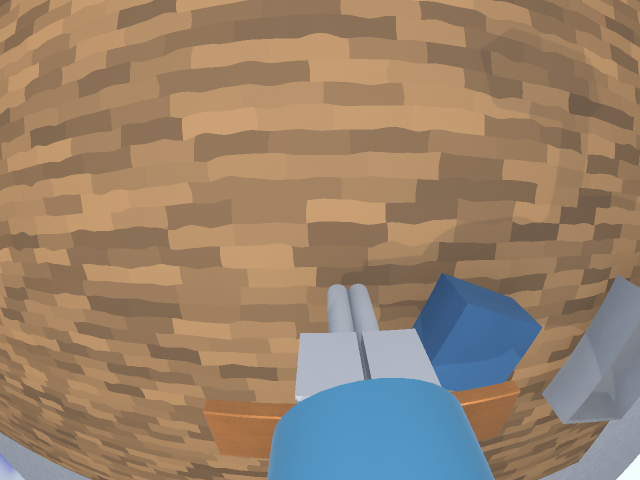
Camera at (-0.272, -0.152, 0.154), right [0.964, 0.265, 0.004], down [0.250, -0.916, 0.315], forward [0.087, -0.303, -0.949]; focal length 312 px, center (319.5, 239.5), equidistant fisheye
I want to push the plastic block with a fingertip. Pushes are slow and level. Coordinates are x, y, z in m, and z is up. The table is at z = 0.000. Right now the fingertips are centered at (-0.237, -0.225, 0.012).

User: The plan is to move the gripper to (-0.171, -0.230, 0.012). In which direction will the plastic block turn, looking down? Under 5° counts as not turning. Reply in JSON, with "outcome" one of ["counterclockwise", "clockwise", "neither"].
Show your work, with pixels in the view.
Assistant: The push goes from (347, 298) to (449, 327).
In the view, it goes mostly right.
The center of mass is at (471, 338). Projected to the push's height, it's at (467, 332).
The push's line passes through the center of mass.
Pushing right, through the center of mass, slides it with almost no turn.
Answer: {"outcome": "neither"}

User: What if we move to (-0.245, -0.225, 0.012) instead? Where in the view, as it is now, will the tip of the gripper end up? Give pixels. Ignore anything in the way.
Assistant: (332, 295)

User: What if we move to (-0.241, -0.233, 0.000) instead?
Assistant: (335, 298)

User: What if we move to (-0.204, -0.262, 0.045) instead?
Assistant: (389, 401)

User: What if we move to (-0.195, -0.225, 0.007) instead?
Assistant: (416, 309)

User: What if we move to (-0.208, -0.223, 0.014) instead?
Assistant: (400, 309)

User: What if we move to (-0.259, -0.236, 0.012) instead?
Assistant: (300, 307)

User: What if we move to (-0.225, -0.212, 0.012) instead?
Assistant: (376, 282)
